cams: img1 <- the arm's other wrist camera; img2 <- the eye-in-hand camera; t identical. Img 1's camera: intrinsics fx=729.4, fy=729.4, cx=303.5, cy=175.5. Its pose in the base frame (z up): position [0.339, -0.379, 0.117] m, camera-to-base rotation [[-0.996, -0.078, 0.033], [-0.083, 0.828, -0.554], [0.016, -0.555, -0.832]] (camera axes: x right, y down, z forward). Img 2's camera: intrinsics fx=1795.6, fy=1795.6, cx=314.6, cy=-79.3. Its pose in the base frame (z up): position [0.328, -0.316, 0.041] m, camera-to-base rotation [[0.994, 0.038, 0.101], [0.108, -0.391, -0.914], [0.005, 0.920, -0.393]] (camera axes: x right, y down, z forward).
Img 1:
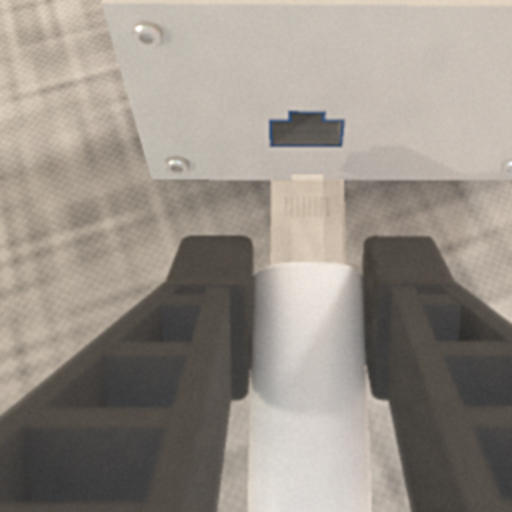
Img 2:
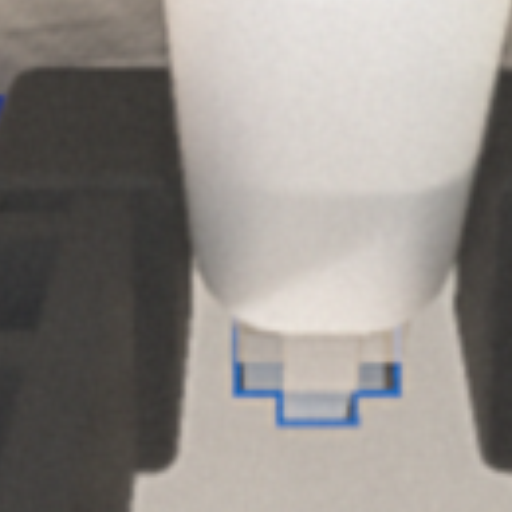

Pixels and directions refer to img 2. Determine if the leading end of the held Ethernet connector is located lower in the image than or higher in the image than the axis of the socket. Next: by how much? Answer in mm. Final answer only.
0 mm

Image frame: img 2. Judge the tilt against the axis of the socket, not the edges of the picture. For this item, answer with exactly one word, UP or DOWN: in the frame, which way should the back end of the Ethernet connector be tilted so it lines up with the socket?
DOWN

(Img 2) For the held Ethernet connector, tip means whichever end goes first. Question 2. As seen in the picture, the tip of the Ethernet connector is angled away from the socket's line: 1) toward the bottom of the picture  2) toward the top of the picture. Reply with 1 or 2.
1
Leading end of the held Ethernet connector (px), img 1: (307, 186)
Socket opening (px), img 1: (306, 133)
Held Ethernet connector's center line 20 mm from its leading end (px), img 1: (308, 306)
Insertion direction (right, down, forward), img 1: [-0.01, -0.83, 0.55]
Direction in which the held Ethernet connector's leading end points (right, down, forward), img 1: [-0.01, -0.91, 0.41]
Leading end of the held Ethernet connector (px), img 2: (319, 317)
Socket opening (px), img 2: (317, 344)
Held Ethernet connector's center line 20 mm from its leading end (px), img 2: (325, 203)
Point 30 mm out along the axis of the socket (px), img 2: (326, 258)
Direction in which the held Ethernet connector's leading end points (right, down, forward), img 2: [-0.02, 0.54, 0.84]
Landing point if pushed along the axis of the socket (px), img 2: (316, 344)
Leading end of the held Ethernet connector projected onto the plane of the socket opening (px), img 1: (306, 133)
